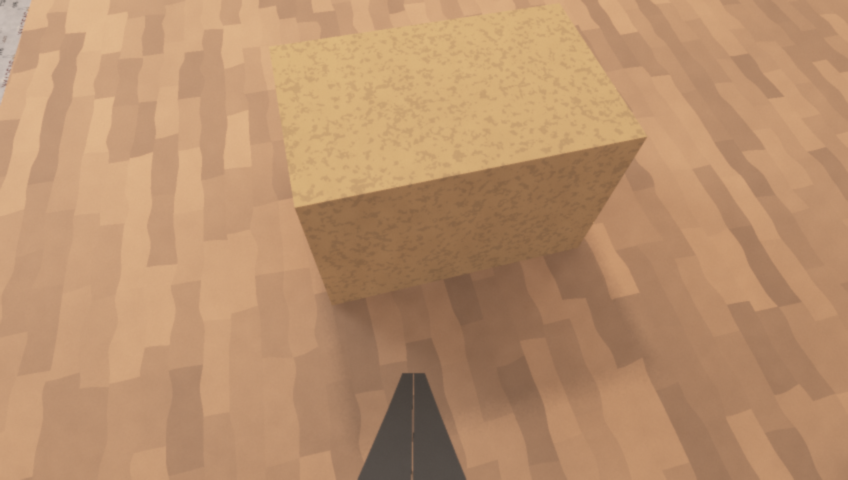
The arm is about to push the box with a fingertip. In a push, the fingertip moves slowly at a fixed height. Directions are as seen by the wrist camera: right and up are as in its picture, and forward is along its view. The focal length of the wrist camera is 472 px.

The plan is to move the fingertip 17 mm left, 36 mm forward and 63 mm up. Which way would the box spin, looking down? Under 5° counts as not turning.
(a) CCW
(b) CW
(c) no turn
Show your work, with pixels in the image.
The push goes from (413, 386) to (363, 159).
In the image, it goes mostly up.
The center of mass is at (442, 159).
The push's line passes left of the center of mass.
Pushing up, left of the center of mass, turns it clockwise.
Answer: b
